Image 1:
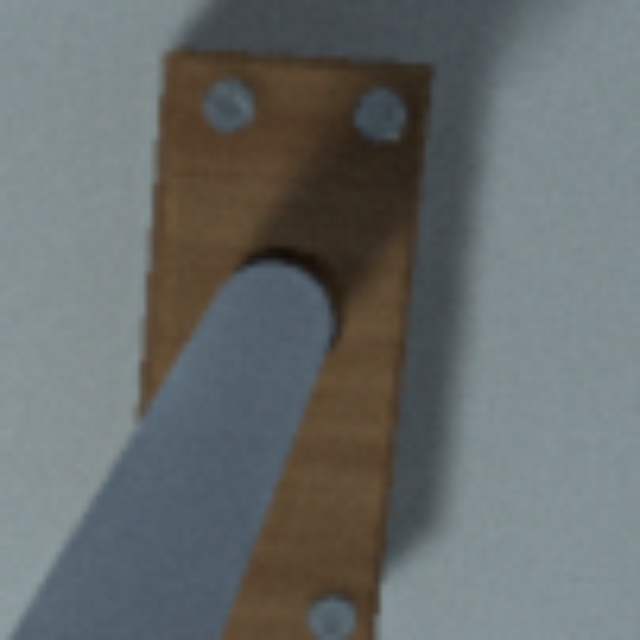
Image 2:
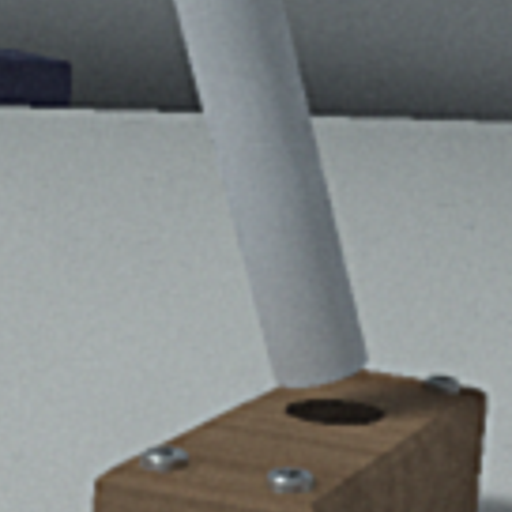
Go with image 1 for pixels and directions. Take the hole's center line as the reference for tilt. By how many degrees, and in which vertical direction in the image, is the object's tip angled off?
10.3° up

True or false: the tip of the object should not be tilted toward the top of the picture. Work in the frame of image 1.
True

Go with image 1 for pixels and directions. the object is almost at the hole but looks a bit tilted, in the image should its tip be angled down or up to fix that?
its tip should be angled down.

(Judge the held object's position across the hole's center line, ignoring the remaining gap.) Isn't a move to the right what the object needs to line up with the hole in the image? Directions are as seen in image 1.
Yes

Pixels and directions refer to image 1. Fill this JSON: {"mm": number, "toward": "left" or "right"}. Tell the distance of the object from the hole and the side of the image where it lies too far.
{"mm": 2.1, "toward": "left"}

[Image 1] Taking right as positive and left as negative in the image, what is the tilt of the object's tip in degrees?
14.3°

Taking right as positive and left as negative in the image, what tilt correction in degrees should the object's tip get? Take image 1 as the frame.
-14.3°

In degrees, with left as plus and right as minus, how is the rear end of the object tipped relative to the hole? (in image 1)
+14.3°
